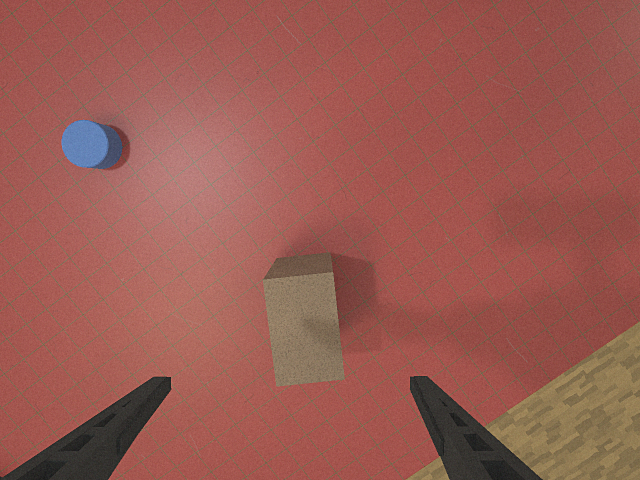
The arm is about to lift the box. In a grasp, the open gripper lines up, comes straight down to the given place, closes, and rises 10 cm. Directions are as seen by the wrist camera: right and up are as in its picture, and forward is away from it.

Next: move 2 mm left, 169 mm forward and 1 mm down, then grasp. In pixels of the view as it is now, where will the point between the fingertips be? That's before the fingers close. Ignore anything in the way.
(302, 307)

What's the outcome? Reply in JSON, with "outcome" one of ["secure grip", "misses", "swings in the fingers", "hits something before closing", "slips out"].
{"outcome": "secure grip"}
